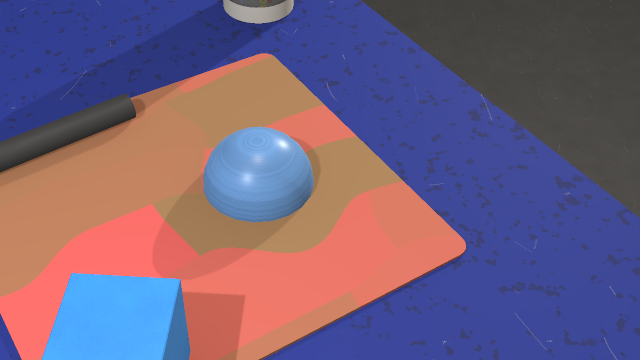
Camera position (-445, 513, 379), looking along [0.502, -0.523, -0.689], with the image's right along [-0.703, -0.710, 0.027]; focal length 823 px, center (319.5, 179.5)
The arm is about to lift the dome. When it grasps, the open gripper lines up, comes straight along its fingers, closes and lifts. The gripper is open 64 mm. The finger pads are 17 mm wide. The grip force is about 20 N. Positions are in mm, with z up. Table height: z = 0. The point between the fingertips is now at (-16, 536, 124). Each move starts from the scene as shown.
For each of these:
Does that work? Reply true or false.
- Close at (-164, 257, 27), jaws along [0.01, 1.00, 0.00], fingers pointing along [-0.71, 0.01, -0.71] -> false
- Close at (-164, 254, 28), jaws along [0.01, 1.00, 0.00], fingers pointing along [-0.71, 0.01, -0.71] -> false
